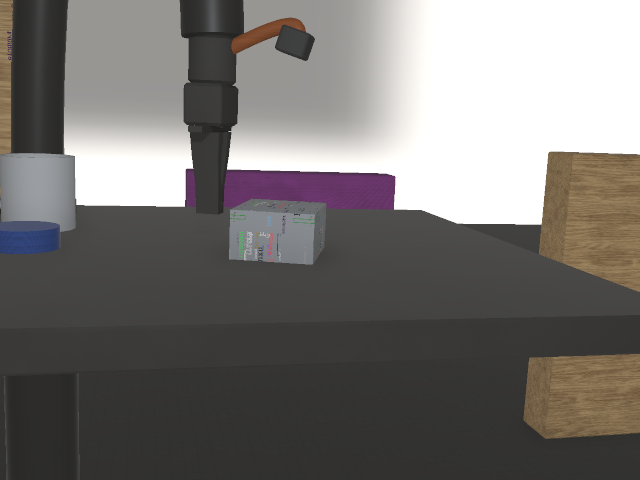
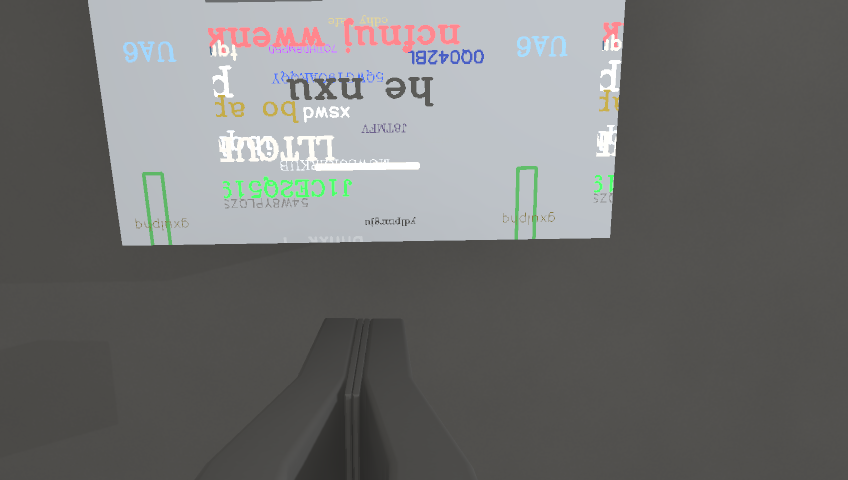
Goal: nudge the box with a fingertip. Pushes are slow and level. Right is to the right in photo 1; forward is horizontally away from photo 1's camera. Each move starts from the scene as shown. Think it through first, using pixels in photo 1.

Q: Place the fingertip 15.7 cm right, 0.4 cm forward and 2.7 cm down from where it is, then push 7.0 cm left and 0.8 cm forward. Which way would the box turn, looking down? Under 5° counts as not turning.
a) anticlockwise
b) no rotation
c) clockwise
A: Center of mass: (280, 229)
Path: (367, 246) to (297, 241)
Looking along the push, its line passes 2.5 cm right of the center of mass.
Pushing on the right turns it counterclockwise.
Answer: a

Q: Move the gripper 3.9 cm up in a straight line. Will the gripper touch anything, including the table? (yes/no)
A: Path of the gripper's tip: (209, 212) to (210, 172)
Height above the table: 3.5 cm to 7.4 cm
Nothing is in the way.
Answer: no

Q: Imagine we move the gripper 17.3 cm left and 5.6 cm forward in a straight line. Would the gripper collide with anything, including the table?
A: Path of the gripper's tip: (209, 212) to (54, 198)
Height above the table: 3.5 cm to 3.5 cm
After 16.1 cm, a finger hits the mug at (66, 157).
Answer: Yes.

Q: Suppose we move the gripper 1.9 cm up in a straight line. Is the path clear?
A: Path of the gripper's tip: (209, 212) to (210, 193)
Height above the table: 3.5 cm to 5.4 cm
Nothing is in the way.
Answer: Yes.

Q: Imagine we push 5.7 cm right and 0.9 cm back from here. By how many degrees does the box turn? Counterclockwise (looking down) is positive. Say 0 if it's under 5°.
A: Center of mass: (280, 229)
Path: (209, 212) to (266, 216)
The line of the push goes through the center of mass.
That leaves almost no lever to turn it.
Answer: 0

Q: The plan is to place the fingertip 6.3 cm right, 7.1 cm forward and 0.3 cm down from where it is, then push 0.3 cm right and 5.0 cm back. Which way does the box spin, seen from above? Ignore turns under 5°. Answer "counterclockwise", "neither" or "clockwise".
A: Center of mass: (280, 229)
Path: (277, 209) to (278, 216)
Looking along the push, its line passes 0.2 cm right of the center of mass.
That leaves almost no lever to turn it.
Answer: neither

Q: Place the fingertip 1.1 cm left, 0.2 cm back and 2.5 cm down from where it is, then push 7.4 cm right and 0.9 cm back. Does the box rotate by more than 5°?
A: Center of mass: (280, 229)
Path: (197, 237) to (271, 241)
Looking along the push, its line passes 0.1 cm right of the center of mass.
That leaves almost no lever to turn it.
Answer: No

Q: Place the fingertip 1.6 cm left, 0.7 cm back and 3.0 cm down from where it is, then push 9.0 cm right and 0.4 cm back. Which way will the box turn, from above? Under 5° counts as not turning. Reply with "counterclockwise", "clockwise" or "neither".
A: Center of mass: (280, 229)
Path: (191, 243) to (283, 247)
The line of the push goes through the center of mass.
That leaves almost no lever to turn it.
Answer: neither
